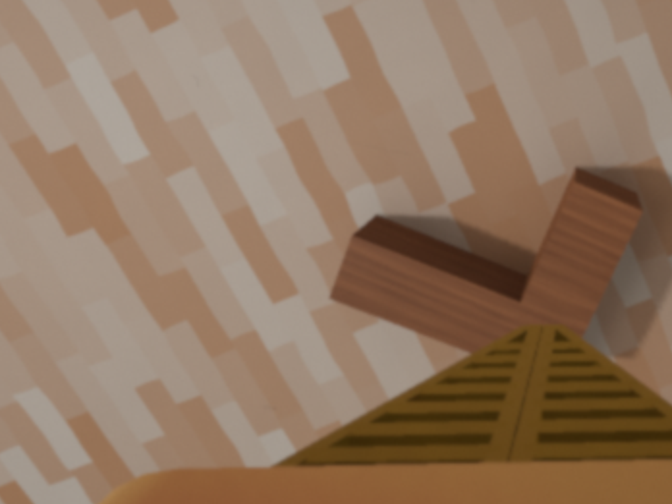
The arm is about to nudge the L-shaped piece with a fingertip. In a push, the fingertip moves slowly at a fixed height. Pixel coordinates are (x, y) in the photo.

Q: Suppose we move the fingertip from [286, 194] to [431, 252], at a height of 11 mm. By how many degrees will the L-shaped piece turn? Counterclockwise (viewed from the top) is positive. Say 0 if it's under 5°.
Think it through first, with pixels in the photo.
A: In the photo, it goes mostly right.
The center of mass is at [505, 280].
The push's line passes through the center of mass.
Pushing right, through the center of mass, slides it with almost no turn.
Answer: 0
